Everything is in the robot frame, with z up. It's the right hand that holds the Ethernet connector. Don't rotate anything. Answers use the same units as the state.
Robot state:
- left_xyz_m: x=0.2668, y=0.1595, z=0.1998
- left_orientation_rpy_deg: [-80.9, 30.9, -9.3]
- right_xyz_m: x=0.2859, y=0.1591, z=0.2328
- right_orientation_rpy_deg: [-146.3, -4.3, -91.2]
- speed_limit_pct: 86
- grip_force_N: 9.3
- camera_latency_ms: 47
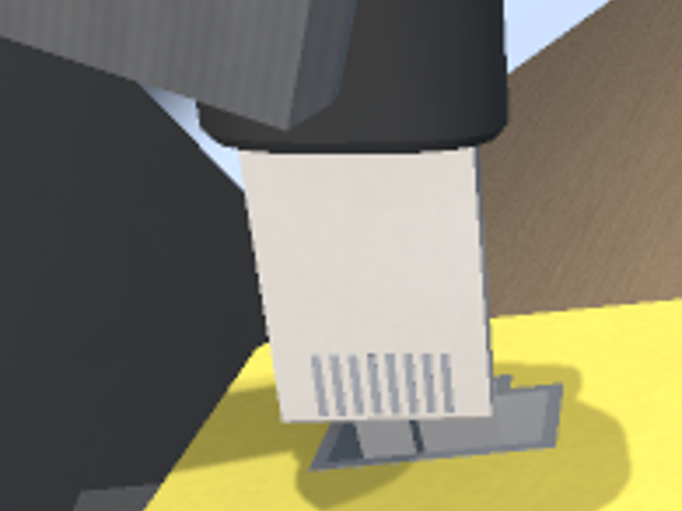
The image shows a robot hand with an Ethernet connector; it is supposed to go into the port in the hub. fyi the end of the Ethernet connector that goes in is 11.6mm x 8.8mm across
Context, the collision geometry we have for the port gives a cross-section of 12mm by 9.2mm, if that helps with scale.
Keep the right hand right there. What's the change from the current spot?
x=0.0000, y=0.0000, z=0.0000
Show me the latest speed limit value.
86%
